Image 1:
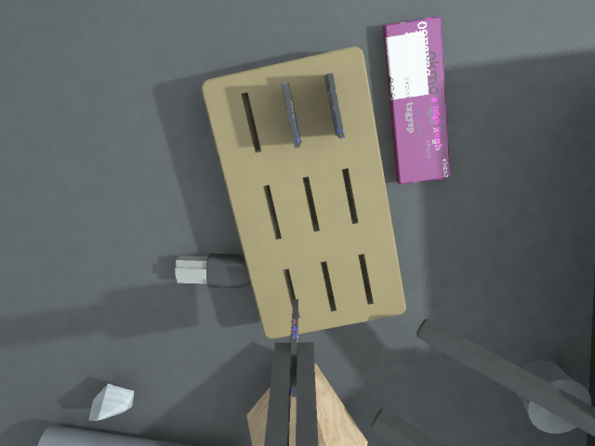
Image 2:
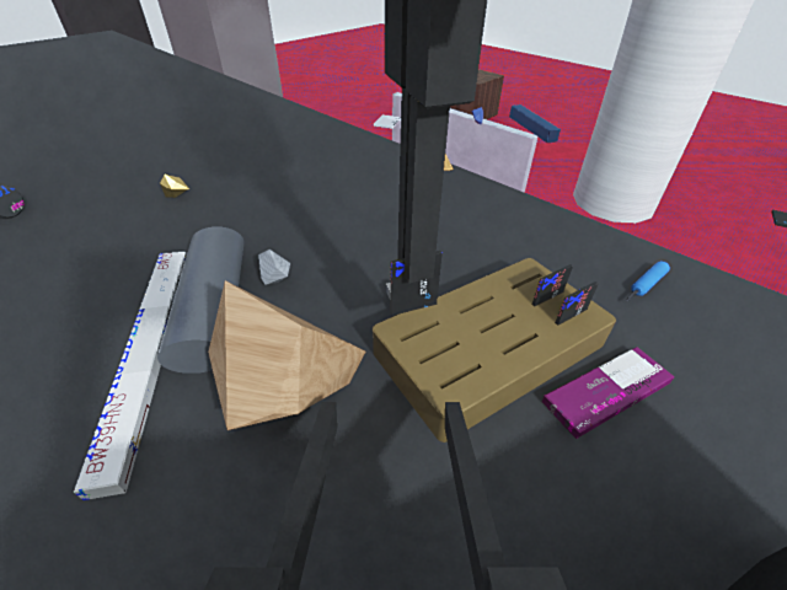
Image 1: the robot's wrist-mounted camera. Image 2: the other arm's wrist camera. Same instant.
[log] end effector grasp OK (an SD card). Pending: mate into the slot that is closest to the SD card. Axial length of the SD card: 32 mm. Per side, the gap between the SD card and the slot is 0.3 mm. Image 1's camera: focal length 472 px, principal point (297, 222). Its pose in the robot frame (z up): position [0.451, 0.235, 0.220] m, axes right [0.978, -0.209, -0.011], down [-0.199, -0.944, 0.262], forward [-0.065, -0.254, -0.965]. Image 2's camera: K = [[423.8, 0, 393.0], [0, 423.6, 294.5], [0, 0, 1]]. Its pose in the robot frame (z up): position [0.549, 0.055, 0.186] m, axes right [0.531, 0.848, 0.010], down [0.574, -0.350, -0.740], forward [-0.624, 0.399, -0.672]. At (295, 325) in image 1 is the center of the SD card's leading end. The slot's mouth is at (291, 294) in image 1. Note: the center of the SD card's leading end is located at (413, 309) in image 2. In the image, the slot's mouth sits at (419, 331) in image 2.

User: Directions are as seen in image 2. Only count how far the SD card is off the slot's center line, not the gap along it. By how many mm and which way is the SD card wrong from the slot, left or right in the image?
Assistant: 4 mm left
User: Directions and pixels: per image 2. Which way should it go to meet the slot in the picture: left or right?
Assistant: Right
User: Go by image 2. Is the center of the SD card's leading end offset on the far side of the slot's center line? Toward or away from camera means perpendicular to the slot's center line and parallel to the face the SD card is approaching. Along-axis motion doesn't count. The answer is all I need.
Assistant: No
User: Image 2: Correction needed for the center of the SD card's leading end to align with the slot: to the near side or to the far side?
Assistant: Far side
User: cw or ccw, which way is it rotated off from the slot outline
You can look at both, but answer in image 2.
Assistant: cw
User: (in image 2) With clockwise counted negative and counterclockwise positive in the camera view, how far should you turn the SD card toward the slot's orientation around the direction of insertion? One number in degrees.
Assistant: +12°
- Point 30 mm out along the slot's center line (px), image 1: (289, 324)
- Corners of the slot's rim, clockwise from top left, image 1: (282, 269), (288, 268), (300, 317), (294, 318)
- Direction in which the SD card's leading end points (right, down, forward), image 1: [0.02, -0.26, 0.97]
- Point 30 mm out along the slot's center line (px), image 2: (423, 288)
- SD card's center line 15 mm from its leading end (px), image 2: (415, 285)
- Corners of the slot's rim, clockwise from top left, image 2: (398, 338), (437, 320), (440, 323), (401, 341)
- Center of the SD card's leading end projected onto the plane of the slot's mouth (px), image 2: (412, 336)
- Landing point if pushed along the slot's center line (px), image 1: (296, 304)
